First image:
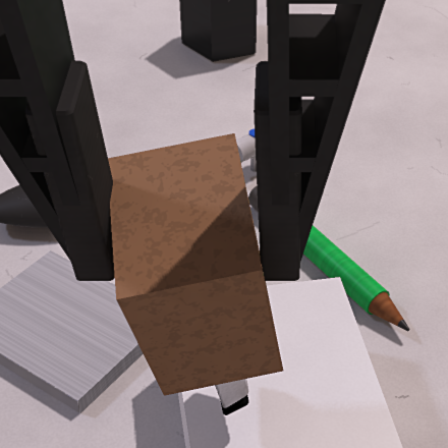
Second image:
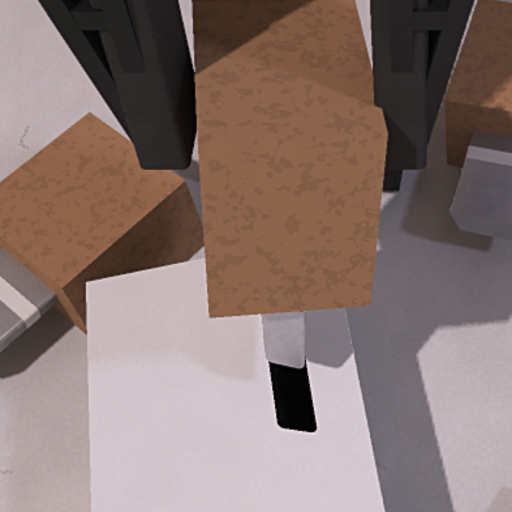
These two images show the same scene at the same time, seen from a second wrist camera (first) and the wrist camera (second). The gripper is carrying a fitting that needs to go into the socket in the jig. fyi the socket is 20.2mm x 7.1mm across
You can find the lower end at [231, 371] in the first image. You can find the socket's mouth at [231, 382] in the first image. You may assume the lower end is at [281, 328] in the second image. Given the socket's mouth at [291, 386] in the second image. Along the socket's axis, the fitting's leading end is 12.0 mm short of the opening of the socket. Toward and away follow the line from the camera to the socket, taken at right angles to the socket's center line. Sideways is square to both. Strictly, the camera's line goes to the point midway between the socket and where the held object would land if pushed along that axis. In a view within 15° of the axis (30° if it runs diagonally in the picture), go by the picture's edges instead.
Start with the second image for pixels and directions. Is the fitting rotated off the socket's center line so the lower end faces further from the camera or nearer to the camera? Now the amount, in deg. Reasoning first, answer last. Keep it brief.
Lower end at [281, 328]
50 mm back along its center line: [283, 118]
If it were straight, that would be at [227, 162]
The difference has a component of 32.1 px further from the camera
At about 5.18 px/mm, that's 32.1 / 5.18 = 6.2 mm
Its back end leans asin(6.2 / 50) = 7° that way, so its lower end points nearer to the camera
=> Nearer, 7°
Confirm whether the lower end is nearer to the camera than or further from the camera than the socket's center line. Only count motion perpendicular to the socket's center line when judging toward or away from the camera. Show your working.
The second image: lower end at [281, 328], socket at [291, 386]
The first image: lower end at [231, 371], socket at [231, 382]
Let g be the gap along the axis, d the offset away from the second image's camera, and s the offset to the right in the second image
s ≈ 1.6 mm
In the second image it looks 10.6 mm out along the axis: 0.45 g + 0.89 d - 0.01 s = 10.6
In the first image it looks 2.8 mm out along the axis: 0.62 g - 0.75 d - 0.23 s = 2.8
Solving: g = 12.1 mm, d = 5.8 mm
=> Further
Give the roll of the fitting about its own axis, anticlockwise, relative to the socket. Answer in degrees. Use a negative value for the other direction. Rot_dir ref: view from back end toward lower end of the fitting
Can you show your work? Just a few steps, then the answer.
Across its lower end, its midline runs from [263, 330] to [298, 327]
Matched to the socket, that would run from [263, 330] to [298, 326]
So it's rolled about 2° clockwise
=> -2
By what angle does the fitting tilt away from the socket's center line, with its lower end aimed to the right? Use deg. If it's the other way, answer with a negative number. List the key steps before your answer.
Lower end at [281, 328]
50 mm back along its center line: [283, 118]
If it were straight, that would be at [227, 162]
The difference has a component of 67.3 px to the right
At about 6.82 px/mm, that's 67.3 / 6.82 = 9.9 mm
Its back end leans asin(9.9 / 50) = 11° that way, so its lower end points to the left
=> -11
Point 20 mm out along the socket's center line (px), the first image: [230, 330]
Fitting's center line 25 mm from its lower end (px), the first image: [213, 316]
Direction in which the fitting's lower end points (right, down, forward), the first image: [0.09, 0.56, 0.82]
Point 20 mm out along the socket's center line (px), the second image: [274, 337]
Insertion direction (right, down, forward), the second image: [0.04, 0.59, 0.81]
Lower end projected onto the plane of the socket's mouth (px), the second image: [290, 358]
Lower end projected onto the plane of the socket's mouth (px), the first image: [231, 401]
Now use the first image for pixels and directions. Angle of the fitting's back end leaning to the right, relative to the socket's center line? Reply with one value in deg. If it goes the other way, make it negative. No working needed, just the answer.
-9
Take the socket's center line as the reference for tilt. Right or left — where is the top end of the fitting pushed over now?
It is pushed over to the left.
